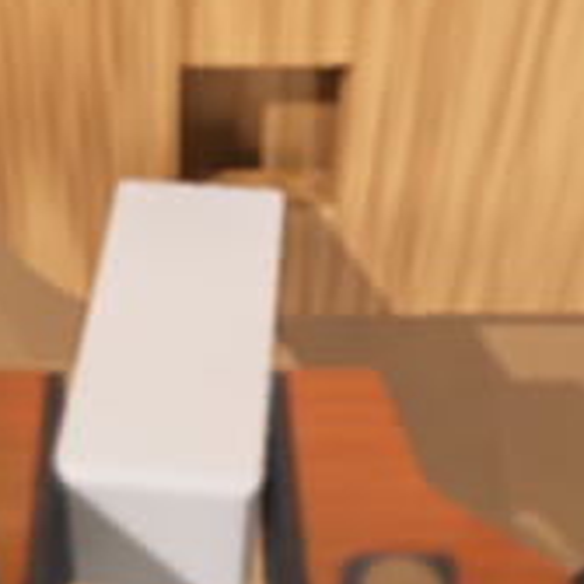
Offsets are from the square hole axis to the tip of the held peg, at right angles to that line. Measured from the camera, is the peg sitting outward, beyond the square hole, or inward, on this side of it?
Outward
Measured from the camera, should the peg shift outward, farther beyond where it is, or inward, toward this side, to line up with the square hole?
Inward
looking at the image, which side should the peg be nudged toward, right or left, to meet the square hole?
right
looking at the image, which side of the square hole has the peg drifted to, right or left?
left
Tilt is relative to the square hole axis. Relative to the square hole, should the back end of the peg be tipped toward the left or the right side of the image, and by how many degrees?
Toward the right side, 6 degrees
